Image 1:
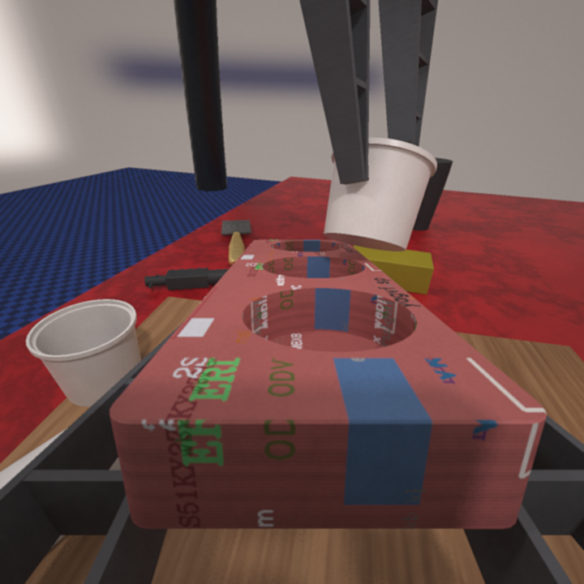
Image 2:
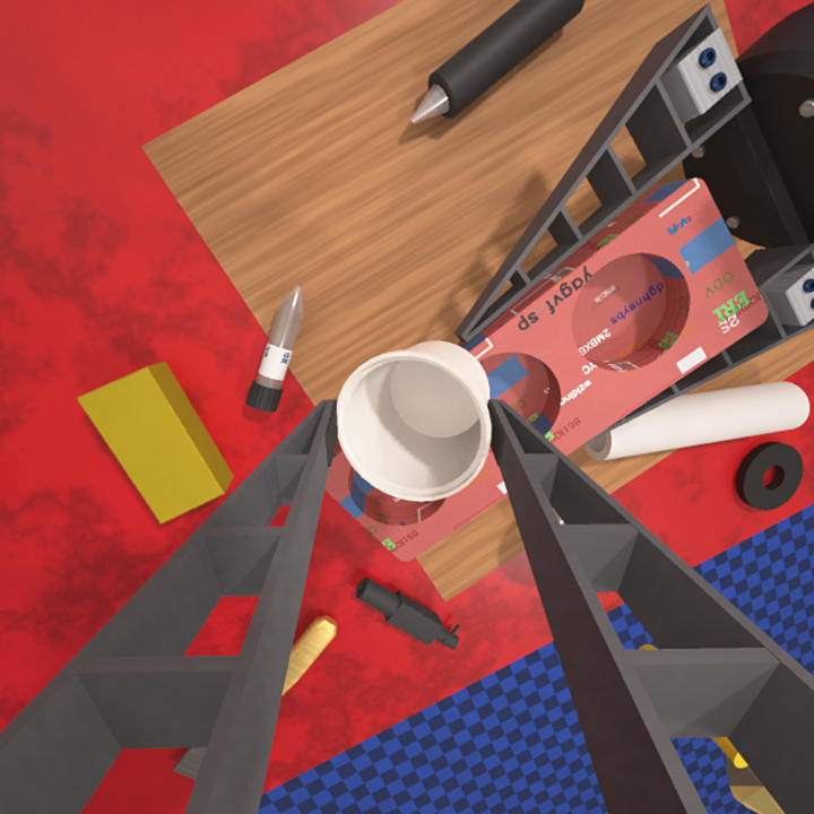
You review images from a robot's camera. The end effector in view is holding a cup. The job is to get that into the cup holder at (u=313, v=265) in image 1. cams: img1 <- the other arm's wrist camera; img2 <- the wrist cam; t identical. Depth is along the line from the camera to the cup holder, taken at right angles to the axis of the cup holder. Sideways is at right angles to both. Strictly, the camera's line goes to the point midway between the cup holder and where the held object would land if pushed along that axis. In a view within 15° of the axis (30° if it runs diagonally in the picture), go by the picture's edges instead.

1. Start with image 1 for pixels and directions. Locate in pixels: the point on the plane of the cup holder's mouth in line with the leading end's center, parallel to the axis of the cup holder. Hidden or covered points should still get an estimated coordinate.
[362, 258]
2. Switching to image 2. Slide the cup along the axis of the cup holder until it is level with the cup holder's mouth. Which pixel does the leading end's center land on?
[435, 385]
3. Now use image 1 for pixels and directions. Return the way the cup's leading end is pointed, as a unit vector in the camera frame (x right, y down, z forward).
[-0.21, 0.97, 0.07]
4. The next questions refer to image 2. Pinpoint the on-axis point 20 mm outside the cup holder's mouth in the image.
[522, 429]
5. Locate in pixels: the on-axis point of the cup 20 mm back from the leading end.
[422, 412]
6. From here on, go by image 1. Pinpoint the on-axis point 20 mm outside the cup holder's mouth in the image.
[314, 210]
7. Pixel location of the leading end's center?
[363, 242]
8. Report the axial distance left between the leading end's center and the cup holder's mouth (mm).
6.5 mm
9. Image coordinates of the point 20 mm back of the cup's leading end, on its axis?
[374, 194]
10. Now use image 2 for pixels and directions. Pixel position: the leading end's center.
[437, 391]
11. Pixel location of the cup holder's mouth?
[506, 405]
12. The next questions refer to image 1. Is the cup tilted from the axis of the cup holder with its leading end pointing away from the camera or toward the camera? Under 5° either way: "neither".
toward
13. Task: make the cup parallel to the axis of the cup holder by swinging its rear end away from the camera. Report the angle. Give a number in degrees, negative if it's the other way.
-15
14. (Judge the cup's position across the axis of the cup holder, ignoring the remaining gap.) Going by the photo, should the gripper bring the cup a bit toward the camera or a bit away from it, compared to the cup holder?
A bit toward the camera, 17.6 mm.
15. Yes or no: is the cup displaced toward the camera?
No
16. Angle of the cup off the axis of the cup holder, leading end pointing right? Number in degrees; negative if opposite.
-10
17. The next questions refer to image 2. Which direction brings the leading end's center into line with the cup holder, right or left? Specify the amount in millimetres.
right, 19.1 mm
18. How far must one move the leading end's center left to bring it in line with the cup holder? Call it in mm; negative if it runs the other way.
-19.1
